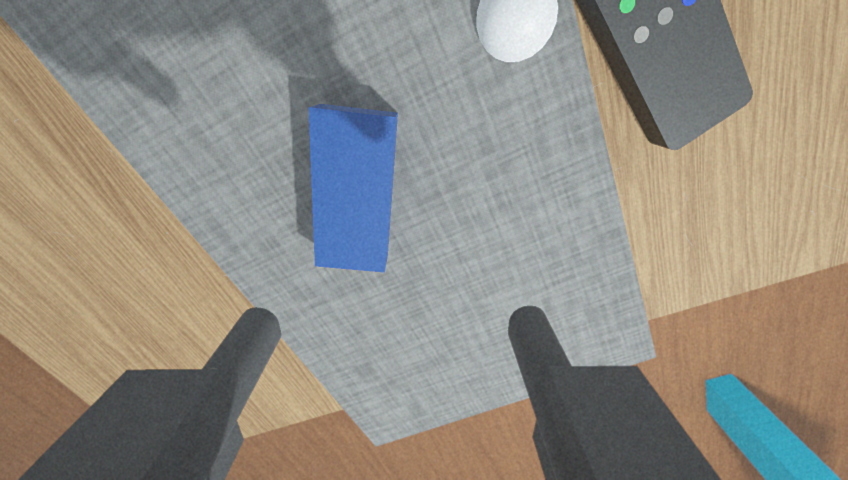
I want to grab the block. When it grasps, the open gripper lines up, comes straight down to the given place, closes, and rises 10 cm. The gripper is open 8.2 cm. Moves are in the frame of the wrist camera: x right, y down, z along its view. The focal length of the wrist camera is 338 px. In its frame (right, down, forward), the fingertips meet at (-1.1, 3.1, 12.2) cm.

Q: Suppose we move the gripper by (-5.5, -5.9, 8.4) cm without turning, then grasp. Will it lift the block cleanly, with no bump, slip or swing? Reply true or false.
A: false

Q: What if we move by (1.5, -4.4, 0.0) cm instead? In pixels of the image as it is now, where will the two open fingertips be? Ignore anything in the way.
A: (320, 205) and (548, 204)

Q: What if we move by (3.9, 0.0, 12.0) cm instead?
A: (406, 283) and (521, 282)
